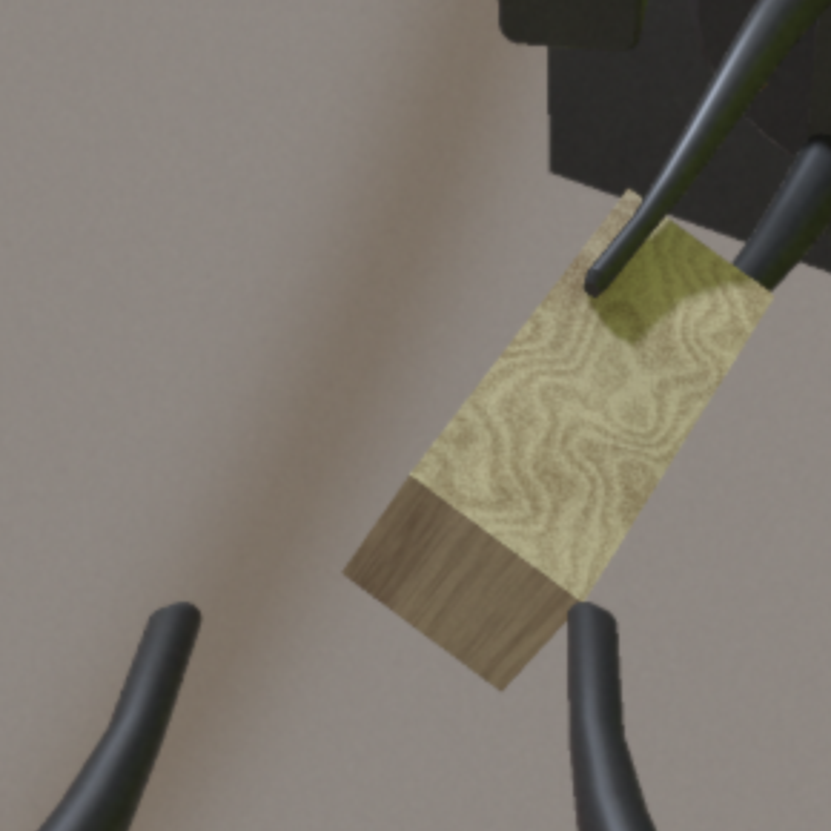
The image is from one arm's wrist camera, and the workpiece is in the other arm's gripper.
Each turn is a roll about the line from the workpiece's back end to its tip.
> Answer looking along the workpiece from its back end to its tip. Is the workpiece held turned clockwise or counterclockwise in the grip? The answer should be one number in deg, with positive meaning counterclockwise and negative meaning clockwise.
26
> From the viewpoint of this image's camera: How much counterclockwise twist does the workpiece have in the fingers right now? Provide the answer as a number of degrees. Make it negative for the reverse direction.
-26
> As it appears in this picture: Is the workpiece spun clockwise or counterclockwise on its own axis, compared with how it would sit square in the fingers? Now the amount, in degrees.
Clockwise, 26°
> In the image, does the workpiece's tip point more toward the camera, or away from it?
Toward
